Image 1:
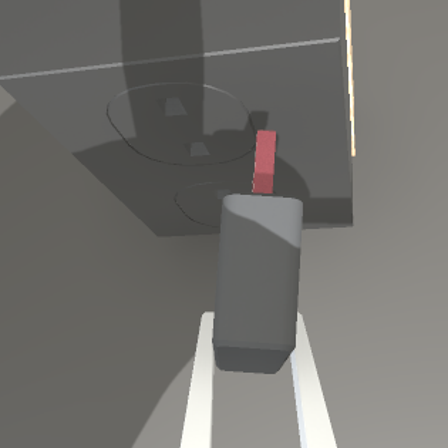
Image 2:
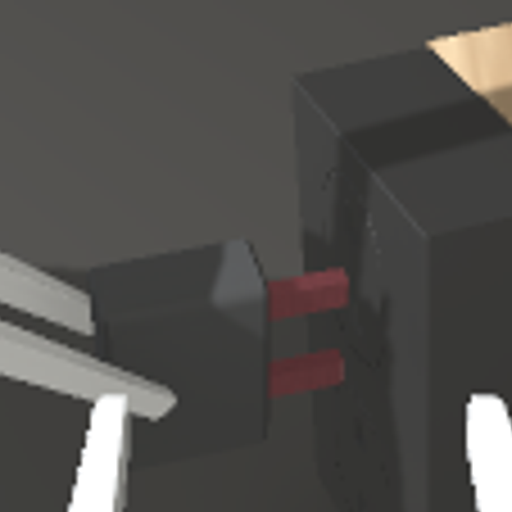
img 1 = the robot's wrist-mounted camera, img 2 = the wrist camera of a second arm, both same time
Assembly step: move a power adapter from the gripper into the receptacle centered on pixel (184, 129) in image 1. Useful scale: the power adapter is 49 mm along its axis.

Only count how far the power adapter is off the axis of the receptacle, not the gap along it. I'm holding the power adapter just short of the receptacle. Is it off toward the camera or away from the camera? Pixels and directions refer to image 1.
It's off toward the camera.
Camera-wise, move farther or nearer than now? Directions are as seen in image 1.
Farther
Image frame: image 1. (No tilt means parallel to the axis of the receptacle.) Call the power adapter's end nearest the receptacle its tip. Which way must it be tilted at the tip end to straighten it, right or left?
left
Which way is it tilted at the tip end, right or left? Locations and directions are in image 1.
right
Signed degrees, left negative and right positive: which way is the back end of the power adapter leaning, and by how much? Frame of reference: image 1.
-3°
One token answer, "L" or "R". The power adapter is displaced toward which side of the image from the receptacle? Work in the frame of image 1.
R
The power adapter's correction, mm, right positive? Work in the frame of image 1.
-19 mm
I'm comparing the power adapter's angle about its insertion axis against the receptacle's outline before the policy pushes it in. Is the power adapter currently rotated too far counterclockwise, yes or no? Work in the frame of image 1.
No.
